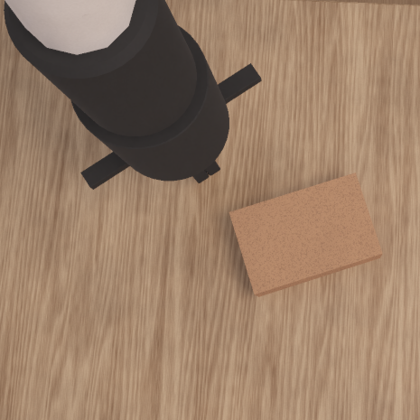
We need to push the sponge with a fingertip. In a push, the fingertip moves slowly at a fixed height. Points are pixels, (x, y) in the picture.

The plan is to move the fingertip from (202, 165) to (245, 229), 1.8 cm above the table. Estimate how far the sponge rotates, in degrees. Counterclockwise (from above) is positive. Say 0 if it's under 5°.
17
